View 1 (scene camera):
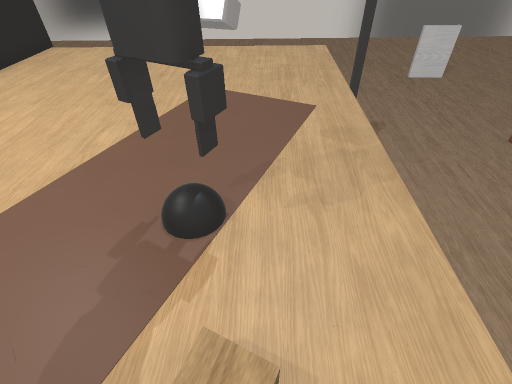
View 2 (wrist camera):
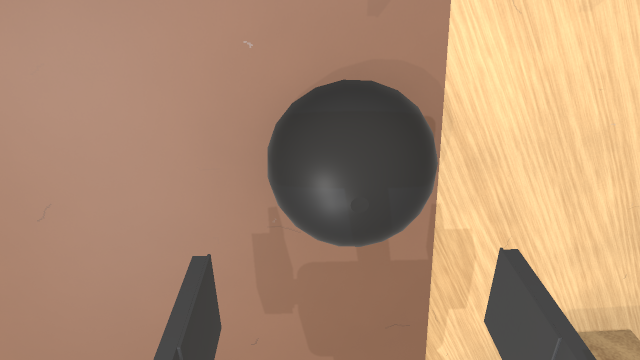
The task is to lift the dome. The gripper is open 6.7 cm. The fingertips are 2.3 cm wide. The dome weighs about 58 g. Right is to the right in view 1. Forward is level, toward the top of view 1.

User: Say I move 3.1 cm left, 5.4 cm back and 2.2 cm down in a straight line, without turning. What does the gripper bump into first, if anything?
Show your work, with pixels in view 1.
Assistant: Path of the gripper's tip: (179, 141) to (135, 196)
Height above the table: 8.8 cm to 6.6 cm
Nothing is in the way.
Answer: Nothing
